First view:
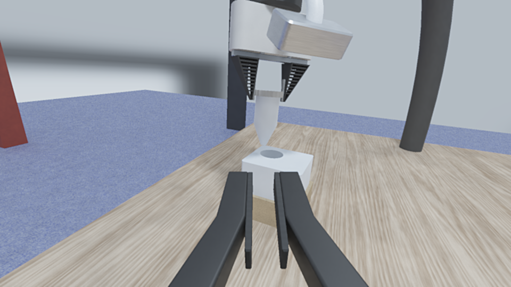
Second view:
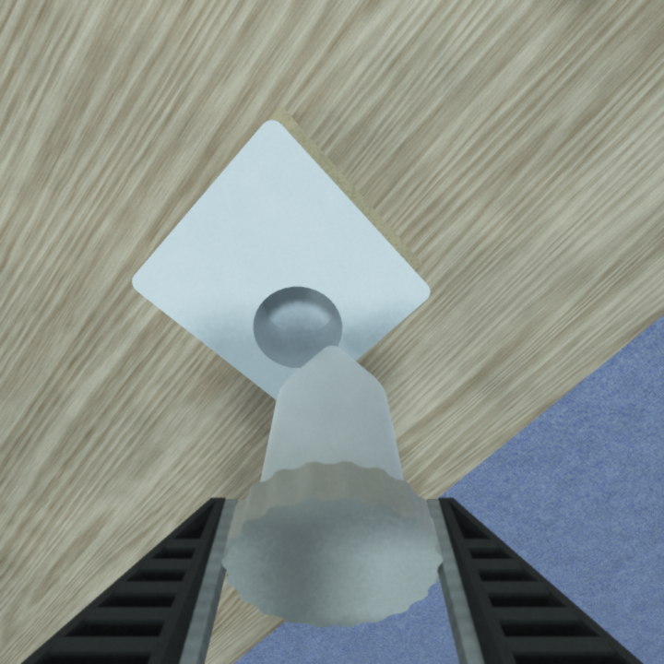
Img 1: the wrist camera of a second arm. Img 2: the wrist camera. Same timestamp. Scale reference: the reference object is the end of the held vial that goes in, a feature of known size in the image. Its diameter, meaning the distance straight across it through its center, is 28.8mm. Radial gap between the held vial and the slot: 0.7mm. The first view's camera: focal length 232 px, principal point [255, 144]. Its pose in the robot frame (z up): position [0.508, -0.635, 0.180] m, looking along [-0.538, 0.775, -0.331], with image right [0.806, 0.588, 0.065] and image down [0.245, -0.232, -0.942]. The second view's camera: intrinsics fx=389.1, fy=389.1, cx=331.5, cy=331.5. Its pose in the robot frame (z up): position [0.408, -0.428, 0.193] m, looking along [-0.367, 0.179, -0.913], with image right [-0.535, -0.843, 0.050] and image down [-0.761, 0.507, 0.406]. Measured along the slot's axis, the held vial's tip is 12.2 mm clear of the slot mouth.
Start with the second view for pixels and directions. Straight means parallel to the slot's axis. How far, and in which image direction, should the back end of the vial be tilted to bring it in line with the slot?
3° to the right

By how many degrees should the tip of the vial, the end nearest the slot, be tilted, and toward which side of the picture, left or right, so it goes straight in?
3° to the left

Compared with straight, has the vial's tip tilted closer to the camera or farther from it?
Closer to the camera.

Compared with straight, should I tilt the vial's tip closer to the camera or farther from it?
Farther from the camera.

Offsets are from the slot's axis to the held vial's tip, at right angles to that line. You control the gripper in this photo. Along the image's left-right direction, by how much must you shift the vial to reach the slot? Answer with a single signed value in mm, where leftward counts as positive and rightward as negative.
+10.9 mm

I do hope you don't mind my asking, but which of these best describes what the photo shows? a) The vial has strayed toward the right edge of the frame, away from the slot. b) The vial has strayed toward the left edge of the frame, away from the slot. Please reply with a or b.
a

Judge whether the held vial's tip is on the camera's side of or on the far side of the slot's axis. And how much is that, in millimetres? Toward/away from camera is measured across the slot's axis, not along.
Far side, 4.0 mm

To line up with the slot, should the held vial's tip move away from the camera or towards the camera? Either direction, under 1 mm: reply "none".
Towards
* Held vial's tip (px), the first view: [263, 144]
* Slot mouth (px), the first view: [271, 153]
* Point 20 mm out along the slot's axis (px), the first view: [273, 139]
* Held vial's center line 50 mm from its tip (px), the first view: [267, 104]
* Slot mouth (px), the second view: [298, 329]
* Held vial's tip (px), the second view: [332, 355]
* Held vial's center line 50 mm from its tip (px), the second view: [332, 486]
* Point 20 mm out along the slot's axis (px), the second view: [296, 356]
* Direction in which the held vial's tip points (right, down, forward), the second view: [0.00, -0.48, 0.88]
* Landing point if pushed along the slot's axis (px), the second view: [330, 339]
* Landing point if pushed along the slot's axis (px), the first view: [262, 153]

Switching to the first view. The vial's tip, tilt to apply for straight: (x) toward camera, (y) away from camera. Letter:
y

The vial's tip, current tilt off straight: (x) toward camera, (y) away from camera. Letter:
x
